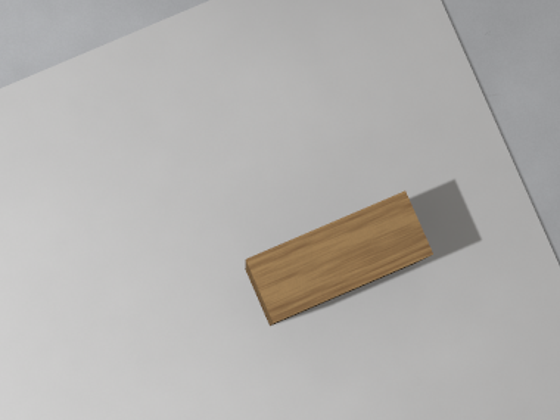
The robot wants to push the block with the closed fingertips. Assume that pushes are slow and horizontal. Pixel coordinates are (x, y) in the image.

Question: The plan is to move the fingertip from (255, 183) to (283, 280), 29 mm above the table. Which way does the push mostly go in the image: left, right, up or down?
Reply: down

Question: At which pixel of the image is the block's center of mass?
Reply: (334, 262)

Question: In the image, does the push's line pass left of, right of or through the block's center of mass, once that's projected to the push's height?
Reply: Left of it

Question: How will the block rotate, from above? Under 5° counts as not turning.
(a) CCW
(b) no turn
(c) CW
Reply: a
